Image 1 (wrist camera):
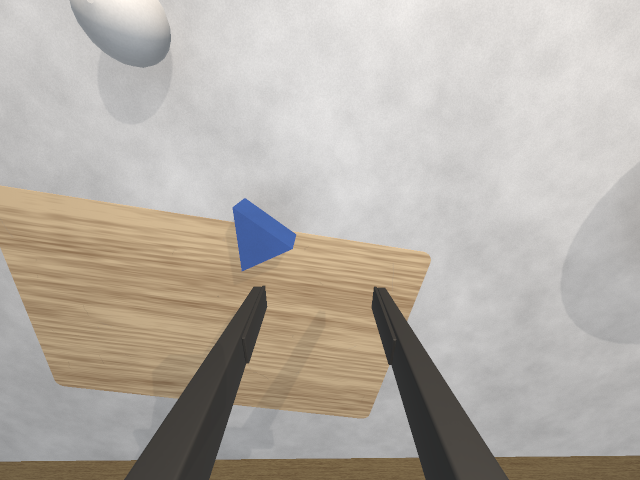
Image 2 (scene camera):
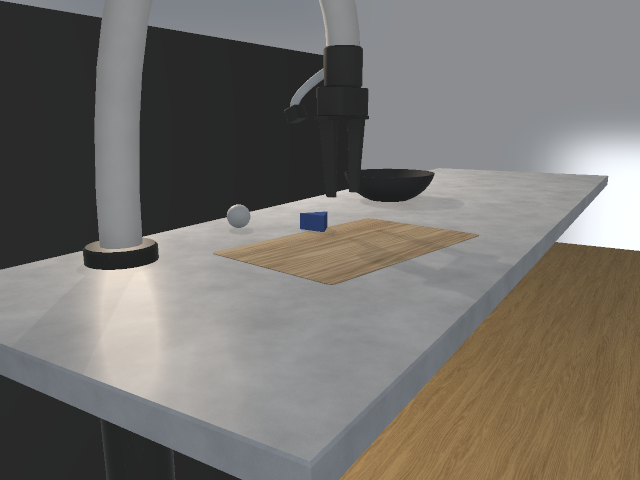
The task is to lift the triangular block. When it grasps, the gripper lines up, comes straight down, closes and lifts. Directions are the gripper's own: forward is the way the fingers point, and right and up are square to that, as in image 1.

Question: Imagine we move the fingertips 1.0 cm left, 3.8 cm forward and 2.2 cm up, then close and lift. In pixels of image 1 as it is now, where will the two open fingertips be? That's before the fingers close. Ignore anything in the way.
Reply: (261, 237) and (350, 238)

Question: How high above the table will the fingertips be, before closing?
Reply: 1.5 cm

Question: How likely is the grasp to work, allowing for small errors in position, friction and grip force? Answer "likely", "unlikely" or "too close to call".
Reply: unlikely
